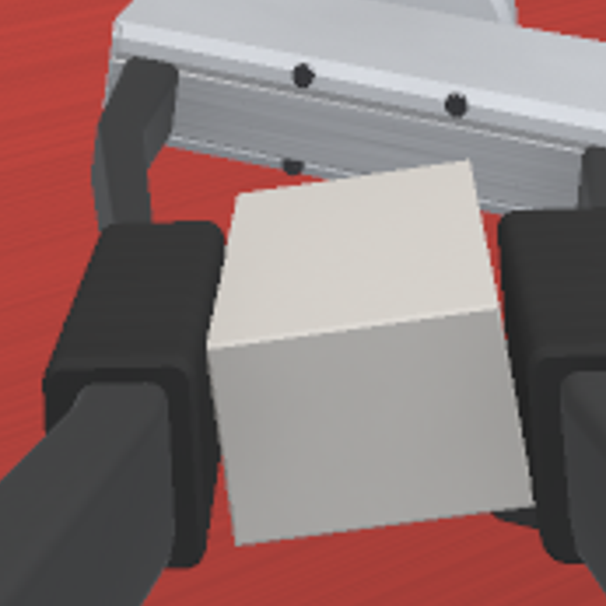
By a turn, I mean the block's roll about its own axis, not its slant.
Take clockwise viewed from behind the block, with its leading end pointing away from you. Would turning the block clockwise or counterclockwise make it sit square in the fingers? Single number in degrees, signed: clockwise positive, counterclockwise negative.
6
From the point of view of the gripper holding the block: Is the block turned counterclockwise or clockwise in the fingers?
Counterclockwise
